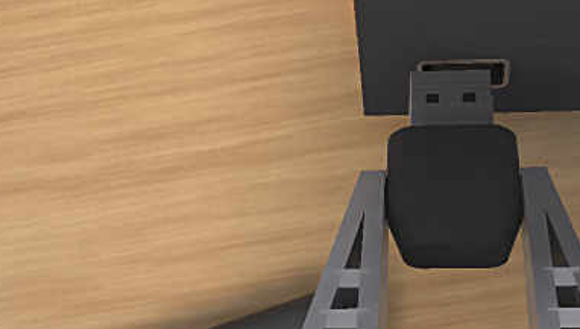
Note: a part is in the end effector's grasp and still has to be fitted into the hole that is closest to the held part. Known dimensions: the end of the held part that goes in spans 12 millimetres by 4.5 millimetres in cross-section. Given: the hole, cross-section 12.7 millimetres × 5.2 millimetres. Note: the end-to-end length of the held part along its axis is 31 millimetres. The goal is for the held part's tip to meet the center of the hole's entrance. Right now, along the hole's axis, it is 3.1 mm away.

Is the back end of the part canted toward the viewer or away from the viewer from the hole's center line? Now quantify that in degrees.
toward, 0.8°
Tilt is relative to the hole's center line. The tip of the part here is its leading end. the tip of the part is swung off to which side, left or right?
right
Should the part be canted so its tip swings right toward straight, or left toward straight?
Left
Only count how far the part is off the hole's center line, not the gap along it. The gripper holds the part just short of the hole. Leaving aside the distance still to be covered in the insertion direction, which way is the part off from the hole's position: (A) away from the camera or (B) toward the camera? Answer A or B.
B
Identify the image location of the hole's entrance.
(462, 74)
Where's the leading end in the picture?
(450, 79)
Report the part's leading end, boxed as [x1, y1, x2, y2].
[409, 68, 490, 90]
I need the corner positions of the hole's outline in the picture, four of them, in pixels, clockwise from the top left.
(421, 64), (504, 62), (502, 84), (422, 86)
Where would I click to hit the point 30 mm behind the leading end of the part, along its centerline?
(455, 251)
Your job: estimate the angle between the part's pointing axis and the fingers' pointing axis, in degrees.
0.0°
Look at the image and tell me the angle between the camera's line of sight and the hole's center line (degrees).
47.9°
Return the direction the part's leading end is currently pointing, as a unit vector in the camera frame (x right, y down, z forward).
[0.04, -0.74, 0.67]
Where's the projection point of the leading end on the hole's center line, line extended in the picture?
(464, 89)
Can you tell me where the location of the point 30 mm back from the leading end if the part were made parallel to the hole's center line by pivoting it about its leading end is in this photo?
(461, 252)
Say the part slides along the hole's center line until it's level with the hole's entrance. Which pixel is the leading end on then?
(449, 64)
